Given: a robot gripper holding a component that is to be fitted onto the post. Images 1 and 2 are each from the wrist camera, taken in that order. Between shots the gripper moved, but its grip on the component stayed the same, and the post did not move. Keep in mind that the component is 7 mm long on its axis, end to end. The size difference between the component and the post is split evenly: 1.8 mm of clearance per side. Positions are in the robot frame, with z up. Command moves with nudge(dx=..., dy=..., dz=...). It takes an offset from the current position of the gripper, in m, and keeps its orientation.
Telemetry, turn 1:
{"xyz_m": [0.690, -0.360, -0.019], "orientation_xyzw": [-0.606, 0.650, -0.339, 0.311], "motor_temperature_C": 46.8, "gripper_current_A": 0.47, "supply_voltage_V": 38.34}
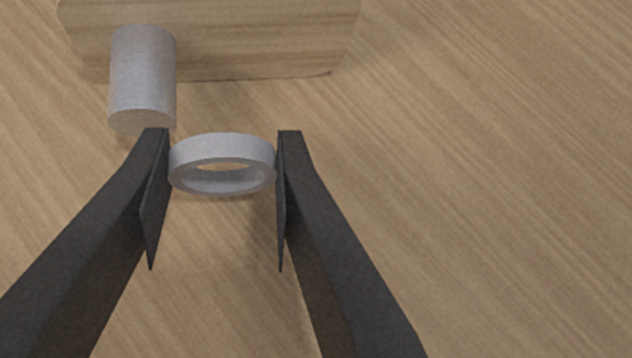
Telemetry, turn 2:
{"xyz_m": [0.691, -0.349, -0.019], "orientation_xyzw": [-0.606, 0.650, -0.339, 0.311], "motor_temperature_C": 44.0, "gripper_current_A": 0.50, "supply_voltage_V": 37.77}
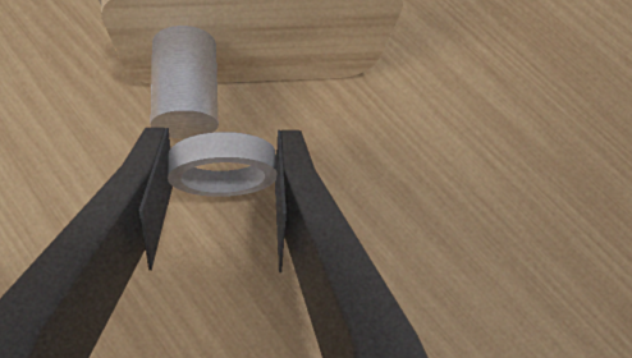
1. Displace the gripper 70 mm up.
nudge(dx=0.000, dy=0.000, dz=0.070)
